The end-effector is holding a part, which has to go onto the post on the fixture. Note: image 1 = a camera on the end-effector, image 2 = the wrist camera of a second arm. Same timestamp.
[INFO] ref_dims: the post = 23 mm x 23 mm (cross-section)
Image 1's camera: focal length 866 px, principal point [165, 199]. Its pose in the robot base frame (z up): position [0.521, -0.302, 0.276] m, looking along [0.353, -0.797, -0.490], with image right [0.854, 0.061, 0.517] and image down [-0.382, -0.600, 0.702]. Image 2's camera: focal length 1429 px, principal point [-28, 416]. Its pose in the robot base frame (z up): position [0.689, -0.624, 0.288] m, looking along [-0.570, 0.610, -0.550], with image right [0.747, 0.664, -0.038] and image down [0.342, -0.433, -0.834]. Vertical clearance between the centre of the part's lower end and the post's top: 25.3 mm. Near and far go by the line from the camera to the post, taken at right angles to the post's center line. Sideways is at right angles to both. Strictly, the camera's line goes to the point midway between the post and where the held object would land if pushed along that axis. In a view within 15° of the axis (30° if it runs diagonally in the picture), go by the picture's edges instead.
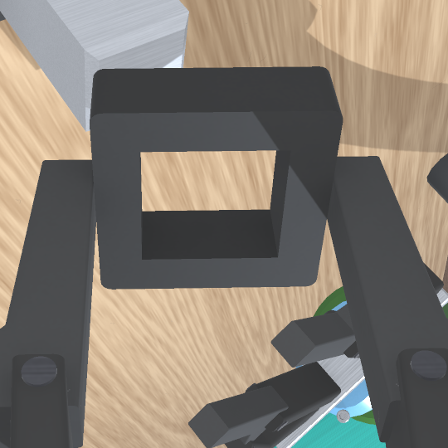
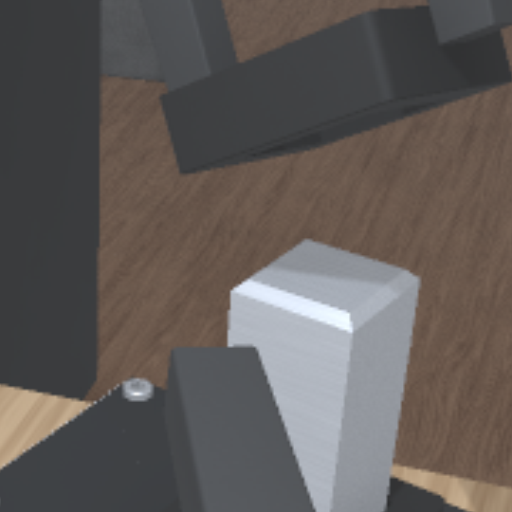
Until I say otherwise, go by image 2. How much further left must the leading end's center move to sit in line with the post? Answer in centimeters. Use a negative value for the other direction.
0.05

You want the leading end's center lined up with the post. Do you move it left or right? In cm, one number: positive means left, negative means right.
0.05

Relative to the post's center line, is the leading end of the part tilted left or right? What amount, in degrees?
21° right

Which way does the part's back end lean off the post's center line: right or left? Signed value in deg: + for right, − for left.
-21

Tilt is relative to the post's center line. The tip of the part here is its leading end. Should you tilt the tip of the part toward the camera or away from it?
away

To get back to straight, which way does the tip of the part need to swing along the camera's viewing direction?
Away from the camera

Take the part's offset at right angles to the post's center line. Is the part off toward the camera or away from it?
away

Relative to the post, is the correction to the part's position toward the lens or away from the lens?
Toward the lens
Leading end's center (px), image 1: [208, 160]
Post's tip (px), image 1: [141, 79]
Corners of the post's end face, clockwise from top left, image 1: [98, 60], [185, 28], [178, 96], [99, 128]
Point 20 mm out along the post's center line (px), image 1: [194, 147]
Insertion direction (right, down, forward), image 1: [-0.52, -0.70, 0.49]
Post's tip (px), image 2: [326, 274]
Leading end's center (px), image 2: [346, 128]
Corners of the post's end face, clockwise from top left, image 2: [248, 279], [306, 239], [405, 269], [349, 313]
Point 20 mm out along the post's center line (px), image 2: [339, 164]
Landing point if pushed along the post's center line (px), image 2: [330, 268]
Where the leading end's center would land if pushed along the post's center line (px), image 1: [138, 73]
